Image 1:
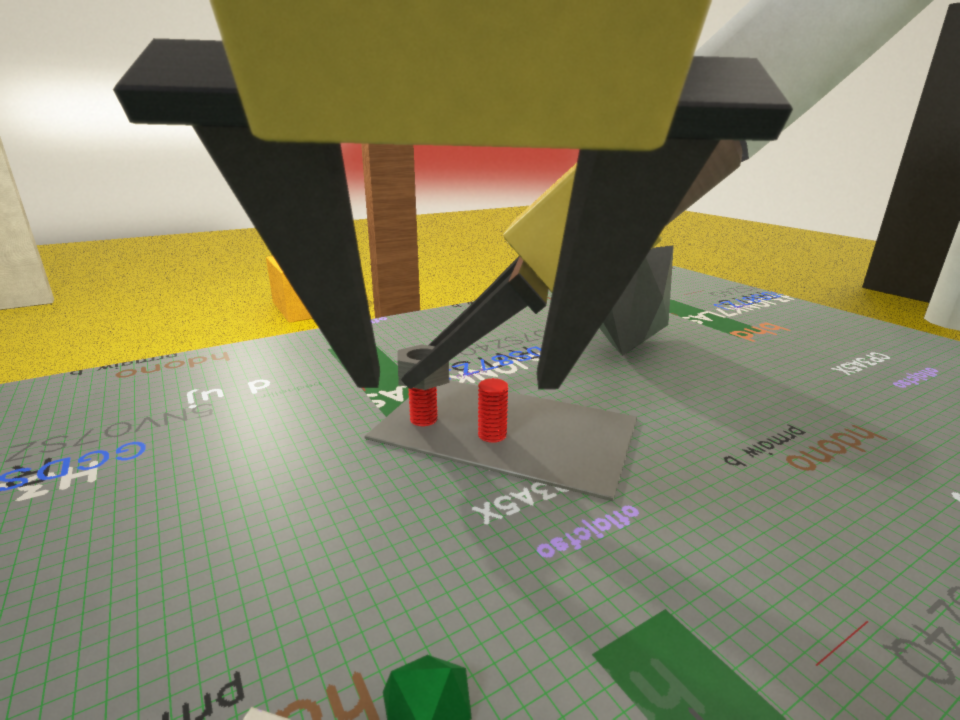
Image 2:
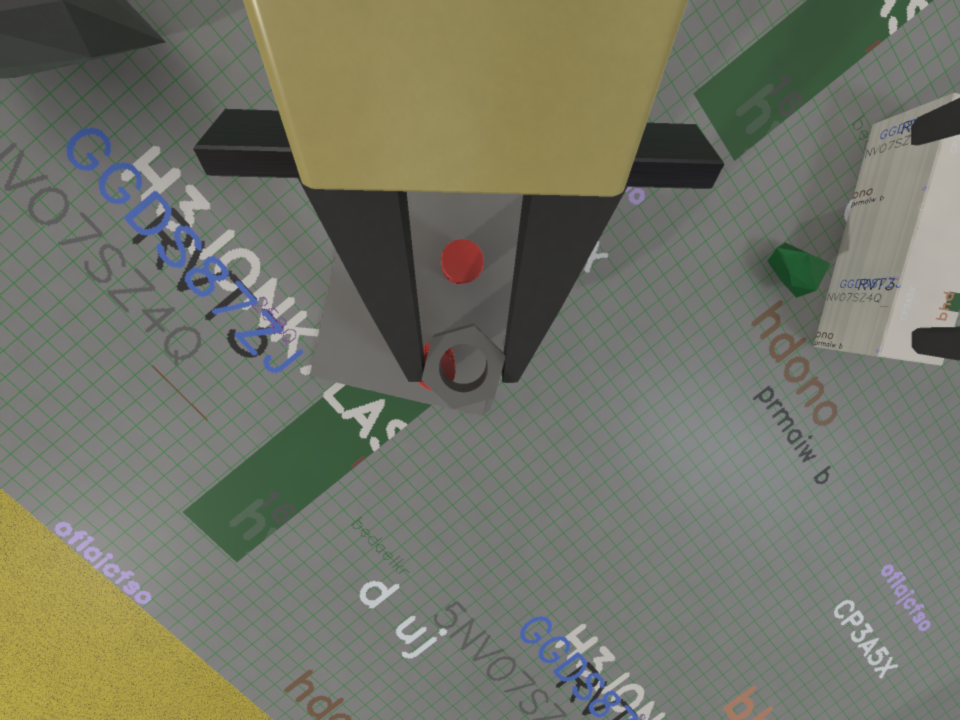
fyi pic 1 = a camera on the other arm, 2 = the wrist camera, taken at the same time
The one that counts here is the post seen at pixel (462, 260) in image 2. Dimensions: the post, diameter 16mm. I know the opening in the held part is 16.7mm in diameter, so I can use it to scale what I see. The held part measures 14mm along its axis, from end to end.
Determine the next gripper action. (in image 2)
Tilt the held part's top 2 deg to the right, pivoting on its leading end. Move the held part 36.6 mm toward the top of the picture. Then push it straight on.
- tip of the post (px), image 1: (493, 384)
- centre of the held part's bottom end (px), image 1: (423, 378)
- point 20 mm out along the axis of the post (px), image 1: (493, 348)
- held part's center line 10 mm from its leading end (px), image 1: (423, 360)
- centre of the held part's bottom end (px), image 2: (463, 361)
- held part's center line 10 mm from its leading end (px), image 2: (463, 366)
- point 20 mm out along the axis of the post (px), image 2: (465, 256)
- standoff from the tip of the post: 0.7 mm
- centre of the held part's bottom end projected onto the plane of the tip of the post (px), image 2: (463, 361)
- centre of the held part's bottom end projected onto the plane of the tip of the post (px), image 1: (423, 379)
